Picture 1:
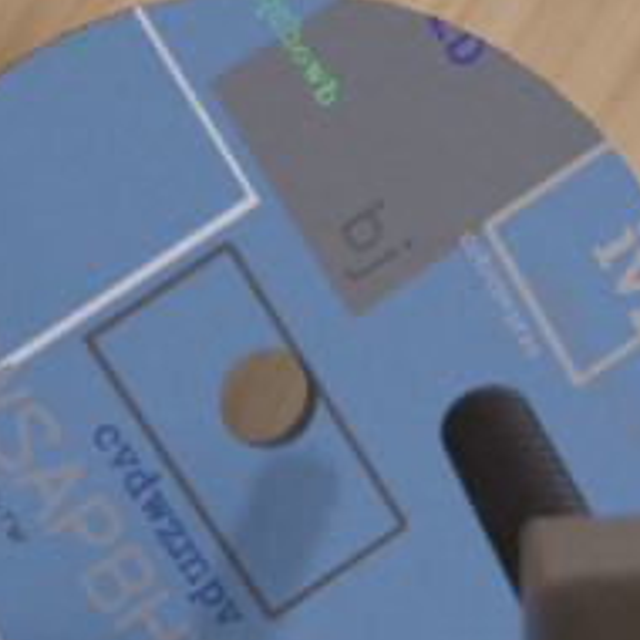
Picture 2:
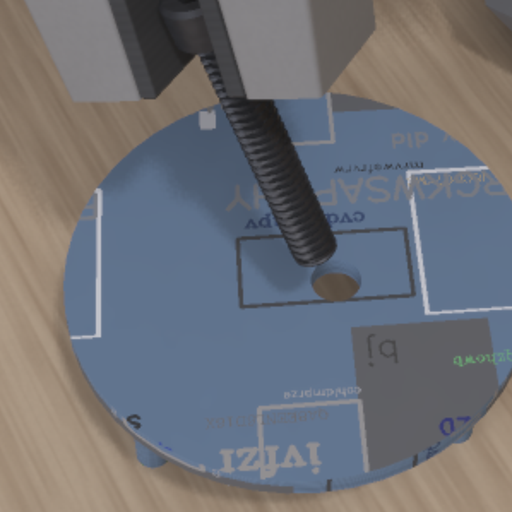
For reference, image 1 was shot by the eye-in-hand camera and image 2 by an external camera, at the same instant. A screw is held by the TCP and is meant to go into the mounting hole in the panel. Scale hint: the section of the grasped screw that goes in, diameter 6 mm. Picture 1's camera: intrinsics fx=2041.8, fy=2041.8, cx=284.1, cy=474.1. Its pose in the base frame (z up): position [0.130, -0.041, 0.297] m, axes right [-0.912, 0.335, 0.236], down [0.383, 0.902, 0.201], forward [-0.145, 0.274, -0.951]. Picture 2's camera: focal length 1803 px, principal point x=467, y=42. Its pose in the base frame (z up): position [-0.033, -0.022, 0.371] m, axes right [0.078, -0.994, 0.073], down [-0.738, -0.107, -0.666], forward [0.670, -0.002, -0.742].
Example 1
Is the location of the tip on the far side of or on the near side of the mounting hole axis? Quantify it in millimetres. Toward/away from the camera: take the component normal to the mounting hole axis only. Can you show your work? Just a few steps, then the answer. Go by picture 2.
Picture 2: tip at x=316, y=251, mounting hole at x=336, y=280
Picture 1: tip at x=484, y=423, mounting hole at x=268, y=399
Let g be the gap along the axis, d the offset away from picture 2's camera, and s the offset to the right in picture 2
s ≈ -2.8 mm
In picture 2 it looks 3.5 mm out along the axis: 0.56 g + 0.83 d + 0.01 s = 3.5
In picture 1 it looks -6.5 mm across the axis (down is positive): 0.9 d - 0.44 s = -6.5
Solving: g = 19.0 mm, d = -8.6 mm
=> near side, 8.6 mm

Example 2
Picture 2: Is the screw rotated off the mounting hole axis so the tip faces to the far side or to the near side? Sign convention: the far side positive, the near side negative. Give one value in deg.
-11

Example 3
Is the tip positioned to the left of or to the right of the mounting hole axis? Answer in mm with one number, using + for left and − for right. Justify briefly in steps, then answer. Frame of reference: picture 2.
Tip at x=316, y=251, mounting hole at x=336, y=280
Gap along the axis ≈ 18.9 mm
Pushed straight in, it lands at x=314, y=333
Its miss has a component of 20.3 px left
Scale that way ≈ 7.35 px/mm
Offset = 20.3 / 7.35 = 2.8 mm
=> 2.8

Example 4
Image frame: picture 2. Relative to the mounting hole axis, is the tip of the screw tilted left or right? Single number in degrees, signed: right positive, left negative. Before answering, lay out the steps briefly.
Tip at x=316, y=251
20 mm back along its center line: x=263, y=136
If it were straight, that would be at x=317, y=154
The difference has a component of 55.8 px left
At about 8.39 px/mm, that's 55.8 / 8.39 = 6.7 mm
Its rear end leans asin(6.7 / 20) = 20° that way, so its tip points right
=> 20

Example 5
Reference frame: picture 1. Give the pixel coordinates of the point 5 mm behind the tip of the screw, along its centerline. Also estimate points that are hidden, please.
x=509, y=469

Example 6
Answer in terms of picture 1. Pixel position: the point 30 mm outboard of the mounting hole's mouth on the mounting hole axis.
x=394, y=491

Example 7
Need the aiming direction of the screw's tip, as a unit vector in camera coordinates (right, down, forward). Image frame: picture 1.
[-0.20, -0.56, 0.80]

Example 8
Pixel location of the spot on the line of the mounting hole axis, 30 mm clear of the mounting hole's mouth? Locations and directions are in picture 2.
x=340, y=144

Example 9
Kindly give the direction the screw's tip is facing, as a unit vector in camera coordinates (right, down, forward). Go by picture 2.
[0.27, 0.76, 0.59]

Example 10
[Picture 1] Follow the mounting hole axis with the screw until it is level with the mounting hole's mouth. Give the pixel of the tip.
x=394, y=374

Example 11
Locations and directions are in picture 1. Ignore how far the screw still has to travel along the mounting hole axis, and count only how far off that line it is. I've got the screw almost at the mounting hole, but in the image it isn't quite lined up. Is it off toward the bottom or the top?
top

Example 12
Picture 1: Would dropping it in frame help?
Yes
